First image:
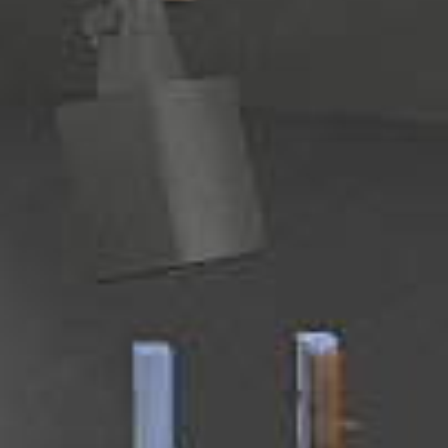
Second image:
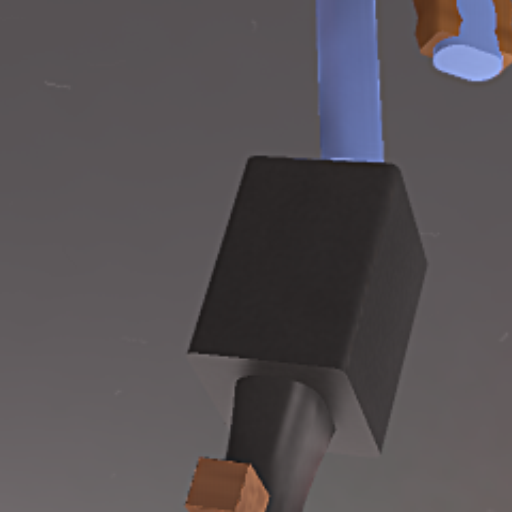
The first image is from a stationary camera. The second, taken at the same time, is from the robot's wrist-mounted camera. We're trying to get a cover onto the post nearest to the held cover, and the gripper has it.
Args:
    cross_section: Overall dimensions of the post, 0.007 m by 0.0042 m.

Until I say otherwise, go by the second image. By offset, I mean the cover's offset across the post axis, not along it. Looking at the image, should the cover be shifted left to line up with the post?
No
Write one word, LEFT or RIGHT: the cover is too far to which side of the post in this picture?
LEFT
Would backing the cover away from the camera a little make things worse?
No
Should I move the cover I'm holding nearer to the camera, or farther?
I should move it farther.
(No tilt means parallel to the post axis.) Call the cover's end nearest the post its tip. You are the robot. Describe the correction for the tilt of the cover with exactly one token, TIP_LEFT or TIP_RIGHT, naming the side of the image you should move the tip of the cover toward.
TIP_LEFT
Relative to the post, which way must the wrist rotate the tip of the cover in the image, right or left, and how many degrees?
Left, 15.2 degrees
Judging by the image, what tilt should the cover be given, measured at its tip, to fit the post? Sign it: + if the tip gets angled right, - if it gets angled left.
-15.2°
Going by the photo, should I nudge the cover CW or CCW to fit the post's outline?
Nudge it 46.3° CCW.
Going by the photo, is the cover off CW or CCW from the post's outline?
It's off 46.3° CW.
